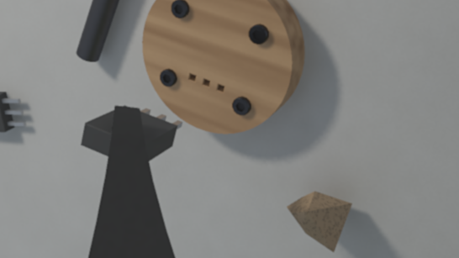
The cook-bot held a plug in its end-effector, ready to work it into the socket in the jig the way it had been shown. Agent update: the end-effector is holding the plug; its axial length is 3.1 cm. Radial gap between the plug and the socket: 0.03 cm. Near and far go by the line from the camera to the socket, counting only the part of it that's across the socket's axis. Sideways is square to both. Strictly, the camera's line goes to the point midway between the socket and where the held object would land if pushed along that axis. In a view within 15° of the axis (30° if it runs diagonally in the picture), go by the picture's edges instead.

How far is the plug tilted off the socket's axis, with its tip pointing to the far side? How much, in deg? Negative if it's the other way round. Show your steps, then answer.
Tip at (163, 117)
10 mm back along its center line: (147, 125)
If it were straight, that would be at (144, 129)
The difference has a component of 4.5 px to the near side
At about 2.88 px/mm, that's 4.5 / 2.88 = 1.6 mm
Its rear end leans asin(1.6 / 10) = 9° that way, so its tip points to the far side
Final answer: 9
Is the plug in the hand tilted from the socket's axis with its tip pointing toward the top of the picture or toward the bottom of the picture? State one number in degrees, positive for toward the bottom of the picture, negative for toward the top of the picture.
2
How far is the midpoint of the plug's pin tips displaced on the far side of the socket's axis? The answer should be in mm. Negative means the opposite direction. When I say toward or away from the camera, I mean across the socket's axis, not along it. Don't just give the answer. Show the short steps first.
Tip at (163, 117), socket at (206, 83)
Gap along the axis ≈ 29.1 mm
Pushed straight in, it lands at (210, 86)
Its miss has a component of 1.8 px to the near side
Scale that way ≈ 2.7 px/mm
Offset = 1.8 / 2.7 = 0.7 mm
Final answer: -0.7
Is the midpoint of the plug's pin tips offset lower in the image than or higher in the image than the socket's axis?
lower
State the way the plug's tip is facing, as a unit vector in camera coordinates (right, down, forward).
[0.48, -0.24, 0.85]
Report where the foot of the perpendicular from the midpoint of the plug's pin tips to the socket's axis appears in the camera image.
(158, 113)
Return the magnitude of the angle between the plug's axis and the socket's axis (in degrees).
9°
